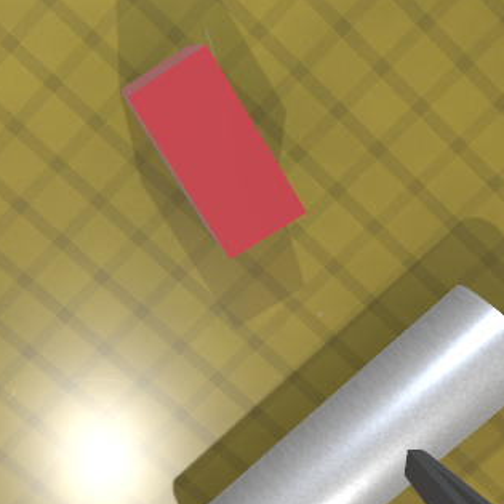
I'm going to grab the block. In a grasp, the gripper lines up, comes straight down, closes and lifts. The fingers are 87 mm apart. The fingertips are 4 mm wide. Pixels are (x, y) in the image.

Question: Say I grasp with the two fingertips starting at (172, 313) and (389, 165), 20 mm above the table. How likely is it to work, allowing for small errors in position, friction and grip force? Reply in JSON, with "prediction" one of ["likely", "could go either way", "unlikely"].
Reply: {"prediction": "unlikely"}
